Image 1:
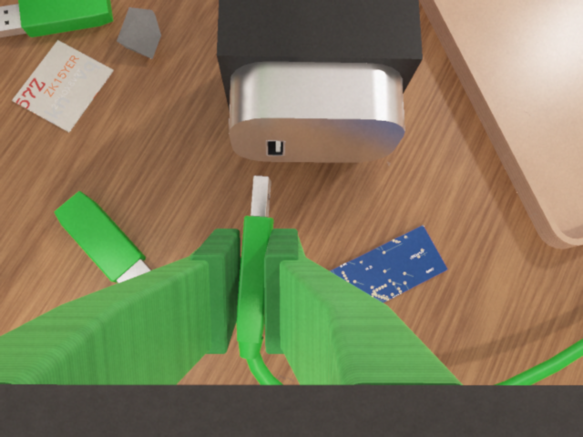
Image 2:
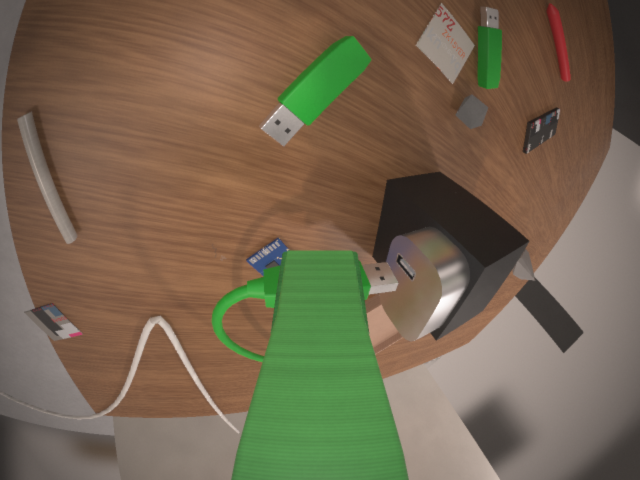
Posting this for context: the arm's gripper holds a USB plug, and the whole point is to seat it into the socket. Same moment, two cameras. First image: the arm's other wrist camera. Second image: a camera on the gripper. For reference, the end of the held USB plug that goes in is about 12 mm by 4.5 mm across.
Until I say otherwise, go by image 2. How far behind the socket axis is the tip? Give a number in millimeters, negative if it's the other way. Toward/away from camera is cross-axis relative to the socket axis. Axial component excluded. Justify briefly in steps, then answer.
Image 2: tip at (391, 276), socket at (405, 266)
Image 1: tip at (262, 178), socket at (275, 148)
Let g be the gap along the axis, d the offset away from image 2's camera, and s the offset downward in image 2
s ≈ 1.5 mm
In image 2 it looks 6.4 mm out along the axis: 0.83 g + 0.55 d = 6.4
In image 1 it looks -3.8 mm across the axis (right is positive): 0.84 d + 0.55 s = -3.8
Solving: g = 11.4 mm, d = -5.5 mm
Answer: -5.5
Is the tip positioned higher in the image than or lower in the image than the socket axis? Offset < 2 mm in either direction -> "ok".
ok
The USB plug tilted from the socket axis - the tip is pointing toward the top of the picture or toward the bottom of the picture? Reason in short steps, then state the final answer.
Tip at (391, 276)
30 mm back along its center line: (316, 283)
If it were straight, that would be at (321, 300)
The difference has a component of 17.8 px toward the top of the picture
At about 2.77 px/mm, that's 17.8 / 2.77 = 6.4 mm
Its tail end leans asin(6.4 / 30) = 12° that way, so its tip points toward the bottom of the picture
Answer: down
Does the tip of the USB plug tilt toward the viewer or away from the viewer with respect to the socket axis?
toward
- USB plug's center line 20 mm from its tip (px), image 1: (257, 242)
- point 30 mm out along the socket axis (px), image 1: (274, 239)
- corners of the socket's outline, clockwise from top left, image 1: (267, 141), (283, 141), (282, 155), (268, 155)
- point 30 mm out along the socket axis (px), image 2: (344, 289)
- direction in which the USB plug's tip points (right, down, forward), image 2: [0.98, -0.06, 0.19]
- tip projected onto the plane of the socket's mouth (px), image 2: (413, 267)
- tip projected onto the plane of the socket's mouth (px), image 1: (263, 143)
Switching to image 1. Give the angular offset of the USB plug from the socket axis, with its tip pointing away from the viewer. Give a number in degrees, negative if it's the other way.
-12
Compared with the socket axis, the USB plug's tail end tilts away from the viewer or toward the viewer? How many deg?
12° away
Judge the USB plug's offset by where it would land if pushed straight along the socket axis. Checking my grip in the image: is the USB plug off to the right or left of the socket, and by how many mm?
Left, 3.9 mm
